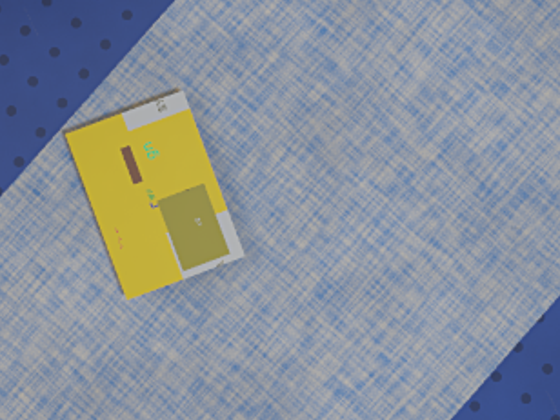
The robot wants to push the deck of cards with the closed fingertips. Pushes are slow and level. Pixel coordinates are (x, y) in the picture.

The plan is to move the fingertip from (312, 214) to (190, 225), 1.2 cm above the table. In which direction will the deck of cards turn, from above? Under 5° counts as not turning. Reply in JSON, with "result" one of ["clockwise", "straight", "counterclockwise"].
{"result": "clockwise"}

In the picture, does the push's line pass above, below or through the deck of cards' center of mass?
Below it

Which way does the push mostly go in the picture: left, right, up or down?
left
